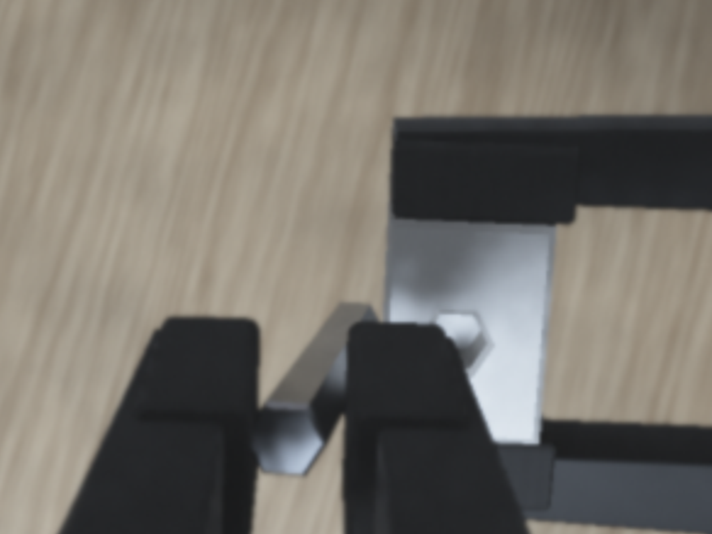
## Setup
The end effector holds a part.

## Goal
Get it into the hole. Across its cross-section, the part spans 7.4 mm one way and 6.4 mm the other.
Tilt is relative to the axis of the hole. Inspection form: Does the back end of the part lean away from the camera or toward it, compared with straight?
The back end leans 5° toward the camera.

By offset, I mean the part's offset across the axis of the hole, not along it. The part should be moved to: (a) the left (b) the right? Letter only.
b

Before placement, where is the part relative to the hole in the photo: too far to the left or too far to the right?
It's too far to the left.

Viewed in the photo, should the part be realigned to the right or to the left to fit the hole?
Right

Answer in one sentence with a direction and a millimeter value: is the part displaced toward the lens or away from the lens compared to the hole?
It is displaced 2.3 mm toward the lens.

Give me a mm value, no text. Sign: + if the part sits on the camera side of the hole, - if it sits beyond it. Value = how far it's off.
2.3

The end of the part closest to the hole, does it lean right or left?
It leans right.
